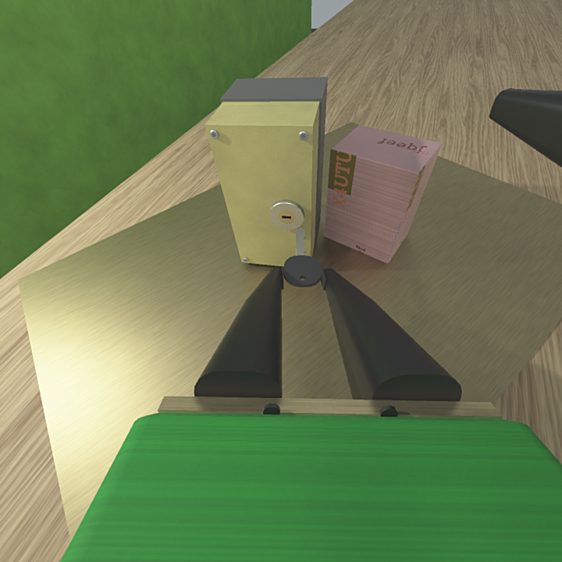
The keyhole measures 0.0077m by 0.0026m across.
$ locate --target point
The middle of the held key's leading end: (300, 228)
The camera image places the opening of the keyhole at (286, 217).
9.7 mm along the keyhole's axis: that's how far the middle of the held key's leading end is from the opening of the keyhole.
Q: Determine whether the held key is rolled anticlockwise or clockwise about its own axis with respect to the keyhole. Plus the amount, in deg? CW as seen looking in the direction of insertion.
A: Hard to tell from this view: probably between 13.0° clockwise and 20.0° anticlockwise. A closer look or another angle would help.

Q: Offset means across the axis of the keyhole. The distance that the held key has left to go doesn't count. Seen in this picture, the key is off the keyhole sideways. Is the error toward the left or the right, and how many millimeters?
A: Toward the right, 13 mm

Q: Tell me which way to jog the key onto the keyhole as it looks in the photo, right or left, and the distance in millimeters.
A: Left, 13 millimeters
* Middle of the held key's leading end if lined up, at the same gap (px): (284, 225)

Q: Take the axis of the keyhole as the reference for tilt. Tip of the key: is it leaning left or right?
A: Left.

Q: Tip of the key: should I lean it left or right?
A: Right.
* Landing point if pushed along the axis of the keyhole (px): (302, 220)
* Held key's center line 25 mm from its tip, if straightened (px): (295, 252)
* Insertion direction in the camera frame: [0.19, -0.78, 0.60]
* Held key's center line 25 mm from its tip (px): (301, 252)
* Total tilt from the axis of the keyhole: 10.4°
